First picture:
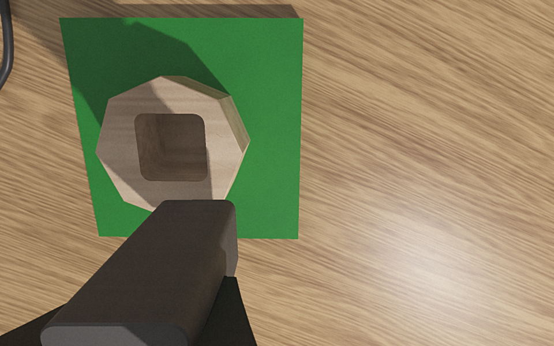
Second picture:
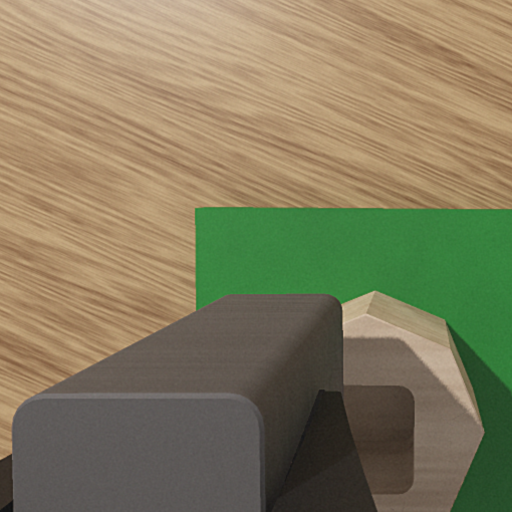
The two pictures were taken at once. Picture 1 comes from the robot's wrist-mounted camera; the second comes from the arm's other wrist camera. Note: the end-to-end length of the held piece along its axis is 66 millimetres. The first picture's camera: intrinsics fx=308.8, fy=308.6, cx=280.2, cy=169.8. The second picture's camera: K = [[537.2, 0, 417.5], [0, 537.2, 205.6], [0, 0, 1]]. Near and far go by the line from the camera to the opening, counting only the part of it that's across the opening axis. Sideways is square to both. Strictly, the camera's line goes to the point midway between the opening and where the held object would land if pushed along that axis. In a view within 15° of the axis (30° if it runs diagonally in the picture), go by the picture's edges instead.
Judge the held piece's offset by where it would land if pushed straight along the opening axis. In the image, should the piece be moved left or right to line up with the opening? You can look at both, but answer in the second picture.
Right
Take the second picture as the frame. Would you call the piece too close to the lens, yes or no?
Yes
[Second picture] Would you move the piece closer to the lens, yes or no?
No
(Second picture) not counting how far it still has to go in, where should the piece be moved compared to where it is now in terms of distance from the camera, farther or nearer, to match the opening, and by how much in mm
farther, 22 mm
